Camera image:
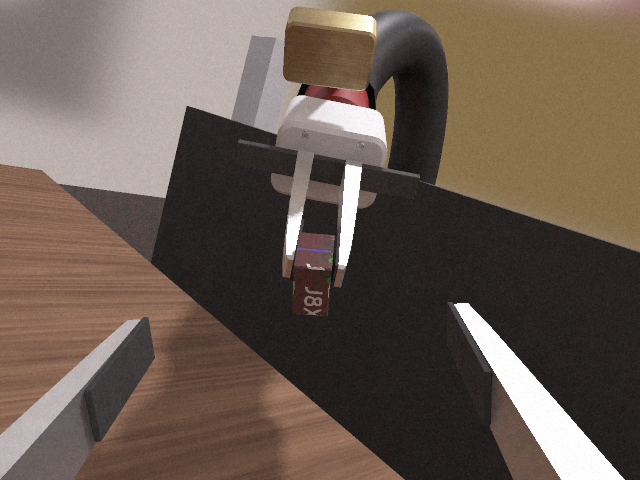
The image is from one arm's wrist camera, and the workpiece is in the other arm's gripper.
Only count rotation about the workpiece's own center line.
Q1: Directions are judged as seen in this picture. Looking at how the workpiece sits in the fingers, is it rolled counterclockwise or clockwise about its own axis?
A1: Counterclockwise
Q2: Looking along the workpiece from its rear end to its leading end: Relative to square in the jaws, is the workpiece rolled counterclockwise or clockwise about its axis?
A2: Clockwise
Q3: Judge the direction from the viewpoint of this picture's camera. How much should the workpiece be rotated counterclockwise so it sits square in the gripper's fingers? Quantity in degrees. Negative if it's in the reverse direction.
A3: -7
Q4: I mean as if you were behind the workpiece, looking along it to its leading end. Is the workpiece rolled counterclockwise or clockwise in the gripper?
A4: Clockwise
